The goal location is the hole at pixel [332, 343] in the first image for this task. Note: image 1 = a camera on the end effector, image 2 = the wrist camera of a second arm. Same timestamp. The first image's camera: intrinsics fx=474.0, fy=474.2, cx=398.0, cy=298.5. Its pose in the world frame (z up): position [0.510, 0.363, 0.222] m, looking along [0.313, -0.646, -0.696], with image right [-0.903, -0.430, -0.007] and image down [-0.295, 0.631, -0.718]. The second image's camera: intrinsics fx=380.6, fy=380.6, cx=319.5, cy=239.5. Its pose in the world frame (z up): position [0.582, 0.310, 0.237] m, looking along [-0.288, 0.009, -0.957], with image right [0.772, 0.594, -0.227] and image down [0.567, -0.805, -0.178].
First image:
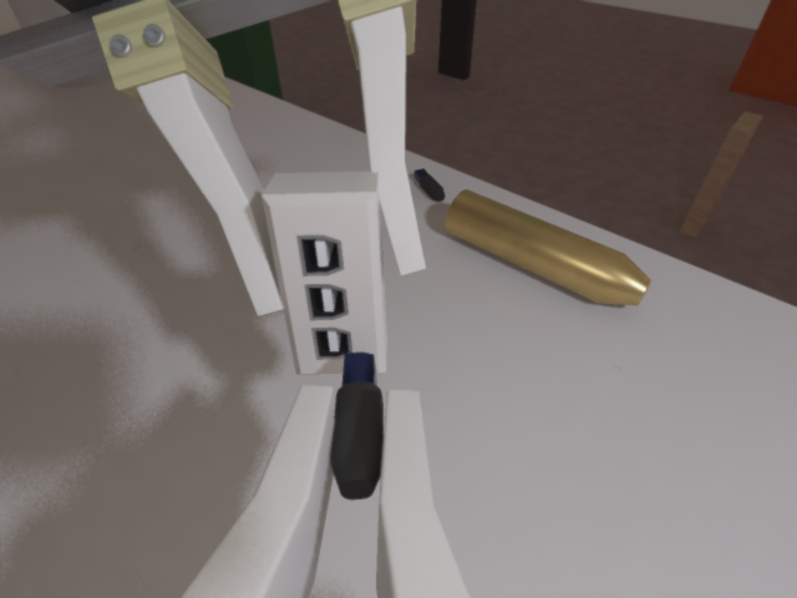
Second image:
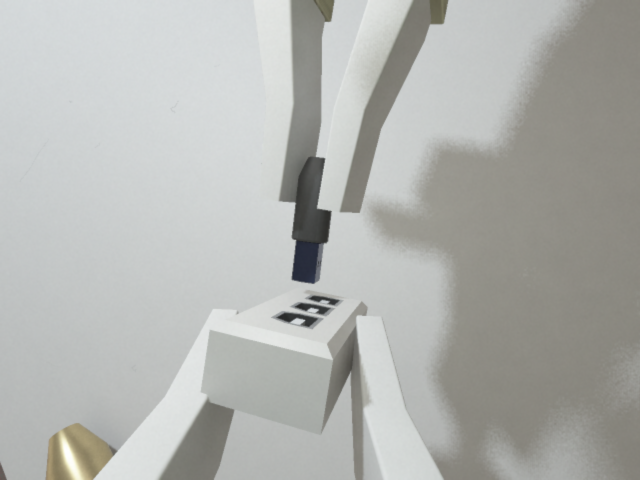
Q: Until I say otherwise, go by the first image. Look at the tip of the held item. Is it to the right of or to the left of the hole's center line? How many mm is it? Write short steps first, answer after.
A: Tip at (361, 363), hole at (332, 343)
Gap along the axis ≈ 3.8 mm
Pushed straight in, it lands at (362, 353)
Its miss has a component of 30.4 px to the right
Scale that way ≈ 3.85 px/mm
Offset = 30.4 / 3.85 = 7.9 mm
So: 7.9 mm right
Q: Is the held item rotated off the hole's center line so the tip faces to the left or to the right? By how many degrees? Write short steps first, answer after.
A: Tip at (361, 363)
30 mm back along its center line: (357, 461)
If it were straight, that would be at (351, 461)
The difference has a component of 6.0 px to the right
At about 4.93 px/mm, that's 6.0 / 4.93 = 1.2 mm
Its tail end leans asin(1.2 / 30) = 2° that way, so its tip points to the left
So: 2° left
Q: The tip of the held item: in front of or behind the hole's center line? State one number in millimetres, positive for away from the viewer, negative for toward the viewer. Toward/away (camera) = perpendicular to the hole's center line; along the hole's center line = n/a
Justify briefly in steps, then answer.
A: The first image: tip at (361, 363), hole at (332, 343)
The second image: tip at (305, 280), hole at (323, 300)
Let g be the gap along the axis, d the offset away from the first image's camera, and s the offset to the right in the first image
s ≈ 7.9 mm
In the first image it looks 3.7 mm out along the axis: 0.63 g + 0.77 d - 0.04 s = 3.7
In the second image it looks 4.7 mm out along the axis: 0.98 g + 0.19 d + 0.08 s = 4.7
Solving: g = 3.7 mm, d = 2.2 mm
So: 2.2
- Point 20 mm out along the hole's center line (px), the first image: (322, 399)
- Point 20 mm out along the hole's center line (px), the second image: (334, 231)
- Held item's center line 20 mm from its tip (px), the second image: (312, 214)
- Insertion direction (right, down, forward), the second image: [-0.16, 0.99, 0.05]
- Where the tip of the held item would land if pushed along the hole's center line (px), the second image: (303, 293)
